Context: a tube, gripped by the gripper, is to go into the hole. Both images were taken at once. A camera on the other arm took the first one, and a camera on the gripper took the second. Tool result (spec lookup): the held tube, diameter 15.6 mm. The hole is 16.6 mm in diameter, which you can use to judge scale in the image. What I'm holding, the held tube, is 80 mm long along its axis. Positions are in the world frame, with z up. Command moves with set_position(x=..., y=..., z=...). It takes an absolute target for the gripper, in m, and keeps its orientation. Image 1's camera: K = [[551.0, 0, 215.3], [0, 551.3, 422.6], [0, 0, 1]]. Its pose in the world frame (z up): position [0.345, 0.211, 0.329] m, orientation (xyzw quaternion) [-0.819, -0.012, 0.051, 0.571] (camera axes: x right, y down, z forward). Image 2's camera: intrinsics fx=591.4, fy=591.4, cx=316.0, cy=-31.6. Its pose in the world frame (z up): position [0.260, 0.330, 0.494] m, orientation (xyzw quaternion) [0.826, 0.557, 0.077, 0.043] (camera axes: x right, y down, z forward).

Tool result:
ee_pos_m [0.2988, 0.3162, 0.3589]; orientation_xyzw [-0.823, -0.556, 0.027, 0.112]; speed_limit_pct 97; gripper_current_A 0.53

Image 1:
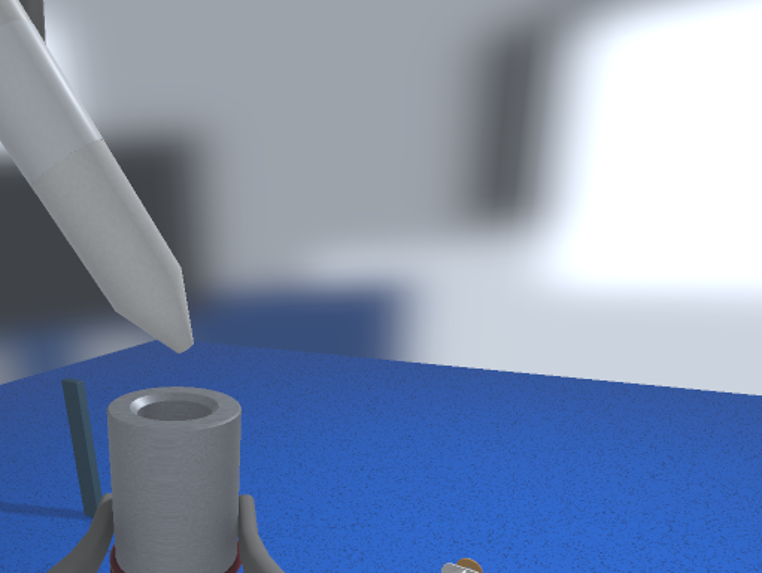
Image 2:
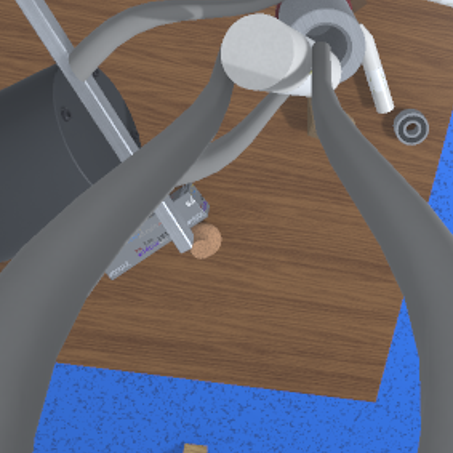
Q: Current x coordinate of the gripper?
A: 0.2988

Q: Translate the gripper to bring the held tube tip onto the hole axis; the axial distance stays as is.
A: set_position(x=0.2958, y=0.3193, z=0.3592)
